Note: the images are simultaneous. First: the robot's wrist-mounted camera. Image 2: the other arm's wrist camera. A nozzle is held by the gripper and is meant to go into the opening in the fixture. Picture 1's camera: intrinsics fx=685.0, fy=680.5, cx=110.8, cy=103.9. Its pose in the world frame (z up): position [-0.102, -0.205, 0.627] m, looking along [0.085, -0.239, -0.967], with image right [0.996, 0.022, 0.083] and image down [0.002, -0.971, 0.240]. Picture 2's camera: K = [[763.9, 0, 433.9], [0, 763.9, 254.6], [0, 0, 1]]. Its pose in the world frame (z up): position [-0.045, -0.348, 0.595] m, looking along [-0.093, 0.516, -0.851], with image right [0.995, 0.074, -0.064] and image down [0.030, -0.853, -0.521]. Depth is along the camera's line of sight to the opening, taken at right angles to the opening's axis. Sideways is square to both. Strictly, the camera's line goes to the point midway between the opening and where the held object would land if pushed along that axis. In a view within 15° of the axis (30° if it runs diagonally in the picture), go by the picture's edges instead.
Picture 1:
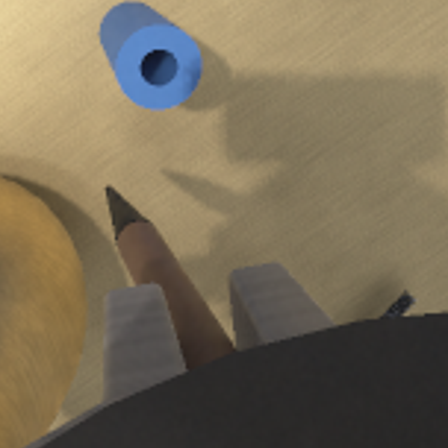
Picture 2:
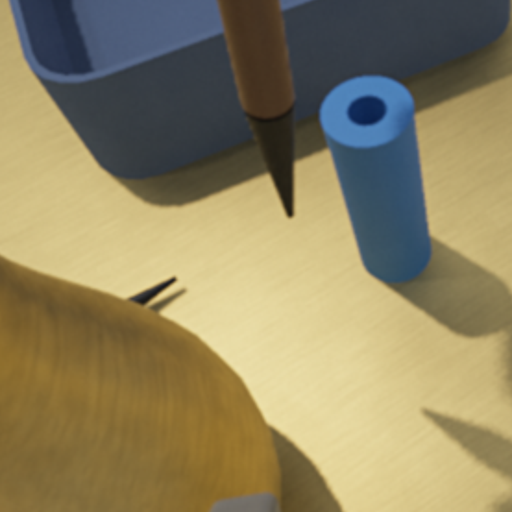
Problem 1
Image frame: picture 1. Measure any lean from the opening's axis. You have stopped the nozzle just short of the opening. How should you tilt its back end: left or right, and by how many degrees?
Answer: Left, 6°
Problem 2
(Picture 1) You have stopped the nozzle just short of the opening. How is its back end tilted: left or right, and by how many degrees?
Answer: Right, 6°
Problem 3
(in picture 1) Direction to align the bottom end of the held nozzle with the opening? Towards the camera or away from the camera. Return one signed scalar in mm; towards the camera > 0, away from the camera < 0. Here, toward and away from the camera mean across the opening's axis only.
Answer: 22.7
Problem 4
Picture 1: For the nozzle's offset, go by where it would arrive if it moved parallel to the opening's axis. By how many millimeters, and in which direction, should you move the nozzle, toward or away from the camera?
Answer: 22.7 mm toward the camera
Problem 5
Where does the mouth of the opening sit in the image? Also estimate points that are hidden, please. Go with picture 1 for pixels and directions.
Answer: [159, 67]
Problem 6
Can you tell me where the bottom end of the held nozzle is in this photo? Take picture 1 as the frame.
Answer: [108, 188]
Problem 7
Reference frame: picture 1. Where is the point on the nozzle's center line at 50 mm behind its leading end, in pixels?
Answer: [161, 282]
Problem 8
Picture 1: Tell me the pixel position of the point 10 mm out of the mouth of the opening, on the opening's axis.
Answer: [165, 76]
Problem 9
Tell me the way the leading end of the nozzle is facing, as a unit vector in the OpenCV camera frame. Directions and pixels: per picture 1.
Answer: [-0.19, -0.21, 0.96]
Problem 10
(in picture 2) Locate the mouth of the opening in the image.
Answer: [367, 110]
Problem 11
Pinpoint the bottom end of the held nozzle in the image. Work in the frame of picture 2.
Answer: [290, 215]
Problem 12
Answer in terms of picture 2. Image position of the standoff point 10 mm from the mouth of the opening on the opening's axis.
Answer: [360, 77]
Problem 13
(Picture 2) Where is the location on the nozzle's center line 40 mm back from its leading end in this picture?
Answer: [261, 63]
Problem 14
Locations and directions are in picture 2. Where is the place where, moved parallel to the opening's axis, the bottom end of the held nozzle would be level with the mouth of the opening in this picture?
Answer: [292, 221]
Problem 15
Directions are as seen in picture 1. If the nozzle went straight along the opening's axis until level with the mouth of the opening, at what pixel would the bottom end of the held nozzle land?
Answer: [107, 185]
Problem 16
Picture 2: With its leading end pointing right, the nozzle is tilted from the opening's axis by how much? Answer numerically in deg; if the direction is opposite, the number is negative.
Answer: -6
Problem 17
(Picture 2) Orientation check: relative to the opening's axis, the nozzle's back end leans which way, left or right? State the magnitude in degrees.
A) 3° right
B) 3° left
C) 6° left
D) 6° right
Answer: D
